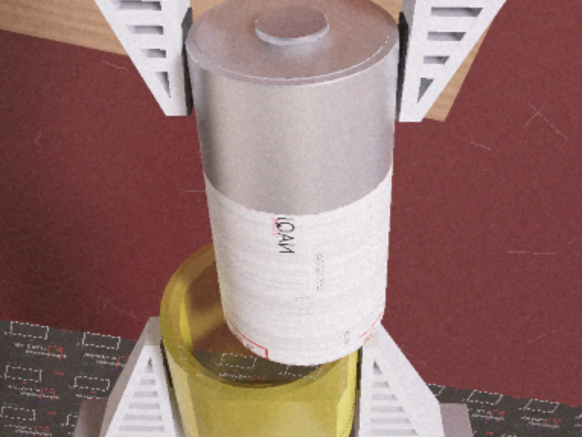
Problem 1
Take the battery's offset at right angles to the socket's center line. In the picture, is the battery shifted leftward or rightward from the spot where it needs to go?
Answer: It's shifted rightward.
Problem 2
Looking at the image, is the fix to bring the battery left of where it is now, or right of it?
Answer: The fix is to bring it left.
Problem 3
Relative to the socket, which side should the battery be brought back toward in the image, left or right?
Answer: Left
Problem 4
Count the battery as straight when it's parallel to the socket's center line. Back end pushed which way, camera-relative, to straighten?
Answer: Toward the camera.
